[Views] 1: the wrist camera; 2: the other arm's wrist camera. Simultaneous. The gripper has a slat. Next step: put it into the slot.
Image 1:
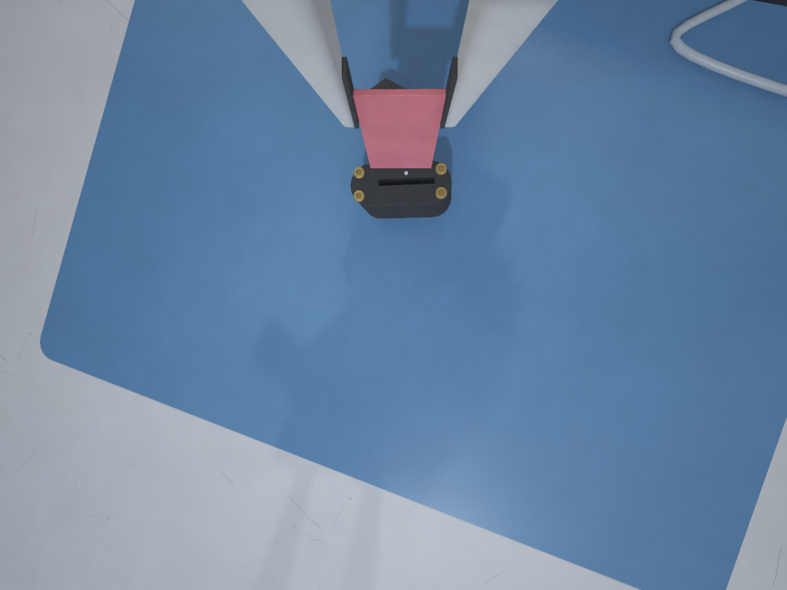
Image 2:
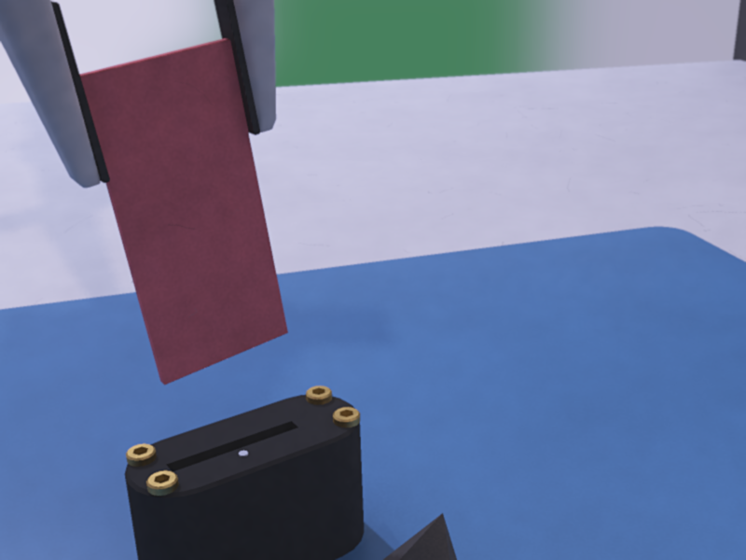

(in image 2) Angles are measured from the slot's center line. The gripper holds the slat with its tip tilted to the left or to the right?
The tip is tilted to the right.

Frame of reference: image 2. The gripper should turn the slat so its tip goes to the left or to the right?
So the tip goes to the left.

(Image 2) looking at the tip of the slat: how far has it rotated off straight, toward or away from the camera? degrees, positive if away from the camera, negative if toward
+3°

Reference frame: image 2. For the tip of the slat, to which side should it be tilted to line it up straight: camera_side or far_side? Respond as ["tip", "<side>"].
["tip", "camera_side"]
